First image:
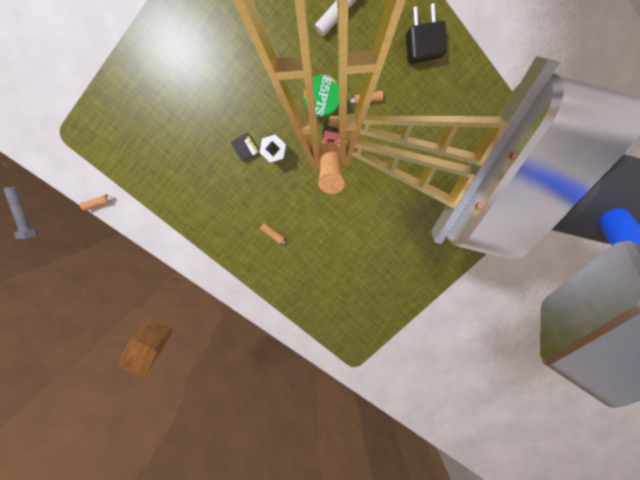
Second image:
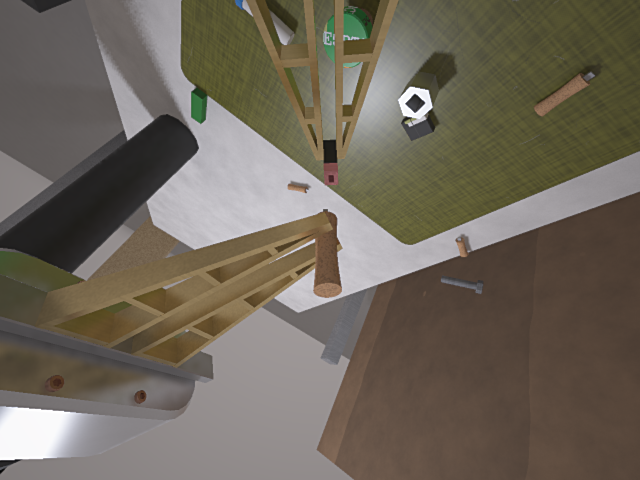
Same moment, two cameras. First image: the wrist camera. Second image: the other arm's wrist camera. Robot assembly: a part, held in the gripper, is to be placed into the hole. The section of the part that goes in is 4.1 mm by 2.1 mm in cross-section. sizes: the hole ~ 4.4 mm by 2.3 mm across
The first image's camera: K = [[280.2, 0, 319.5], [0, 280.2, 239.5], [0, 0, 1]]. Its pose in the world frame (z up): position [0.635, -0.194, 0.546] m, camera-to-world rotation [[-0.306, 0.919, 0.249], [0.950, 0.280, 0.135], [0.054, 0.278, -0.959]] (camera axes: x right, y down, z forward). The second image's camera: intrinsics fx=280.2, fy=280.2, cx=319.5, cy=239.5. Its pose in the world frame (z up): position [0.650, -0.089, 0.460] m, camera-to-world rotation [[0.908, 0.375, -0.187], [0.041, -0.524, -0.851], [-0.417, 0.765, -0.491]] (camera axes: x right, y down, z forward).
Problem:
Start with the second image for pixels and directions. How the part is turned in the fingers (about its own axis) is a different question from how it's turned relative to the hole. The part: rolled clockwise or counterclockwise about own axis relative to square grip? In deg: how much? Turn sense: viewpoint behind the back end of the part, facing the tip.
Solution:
Can't tell exactly from this view: somewhere between 32 degrees clockwise and 2 degrees counterclockwise. A closer look or another angle would help.

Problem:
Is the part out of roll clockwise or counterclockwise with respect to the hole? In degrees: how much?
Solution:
Unclear from this view: somewhere between 35 degrees clockwise and 1 degree clockwise. A closer look or another angle would help.

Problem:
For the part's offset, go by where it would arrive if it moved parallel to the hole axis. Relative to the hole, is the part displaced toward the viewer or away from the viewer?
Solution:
Away from the viewer

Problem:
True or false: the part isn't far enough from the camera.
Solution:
False

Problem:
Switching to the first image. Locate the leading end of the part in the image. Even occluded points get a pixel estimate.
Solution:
(329, 147)

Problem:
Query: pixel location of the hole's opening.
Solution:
(330, 141)

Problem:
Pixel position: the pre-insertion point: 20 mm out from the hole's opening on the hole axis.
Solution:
(331, 155)

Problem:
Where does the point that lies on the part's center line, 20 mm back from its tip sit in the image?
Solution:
(330, 165)

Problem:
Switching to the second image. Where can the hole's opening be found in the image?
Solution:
(331, 178)

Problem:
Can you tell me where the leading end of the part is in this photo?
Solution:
(325, 212)

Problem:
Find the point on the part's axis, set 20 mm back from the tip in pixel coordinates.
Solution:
(326, 251)

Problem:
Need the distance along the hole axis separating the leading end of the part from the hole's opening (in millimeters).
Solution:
18 mm

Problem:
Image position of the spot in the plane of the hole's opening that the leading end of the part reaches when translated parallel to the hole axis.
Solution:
(324, 182)

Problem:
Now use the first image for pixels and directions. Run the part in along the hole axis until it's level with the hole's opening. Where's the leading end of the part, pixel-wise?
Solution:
(328, 134)
